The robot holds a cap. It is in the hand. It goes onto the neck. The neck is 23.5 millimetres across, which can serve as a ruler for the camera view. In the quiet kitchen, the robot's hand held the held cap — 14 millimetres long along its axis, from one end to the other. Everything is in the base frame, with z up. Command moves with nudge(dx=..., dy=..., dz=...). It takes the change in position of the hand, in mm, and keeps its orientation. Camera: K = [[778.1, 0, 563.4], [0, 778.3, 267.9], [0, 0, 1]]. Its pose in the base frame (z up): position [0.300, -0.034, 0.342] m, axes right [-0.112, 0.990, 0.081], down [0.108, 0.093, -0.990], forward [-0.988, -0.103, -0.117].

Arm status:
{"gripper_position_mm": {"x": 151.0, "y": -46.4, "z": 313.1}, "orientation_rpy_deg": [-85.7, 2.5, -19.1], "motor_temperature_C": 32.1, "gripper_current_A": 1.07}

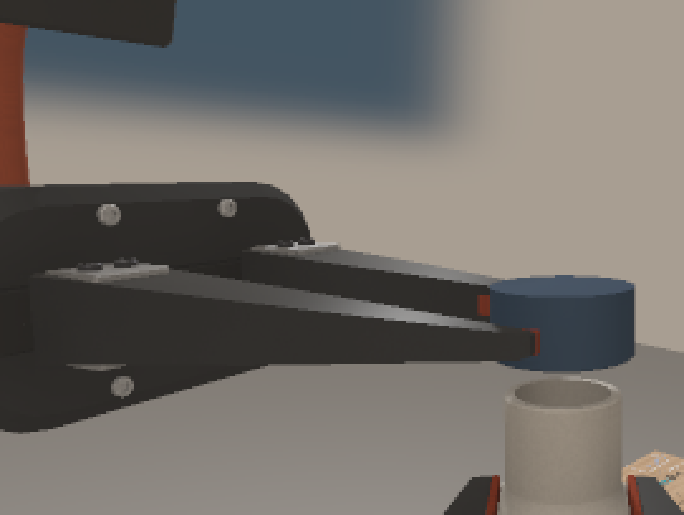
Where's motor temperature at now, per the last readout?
32.1 C

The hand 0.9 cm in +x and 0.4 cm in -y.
nudge(dx=9.0, dy=-4.0, dz=0.0)
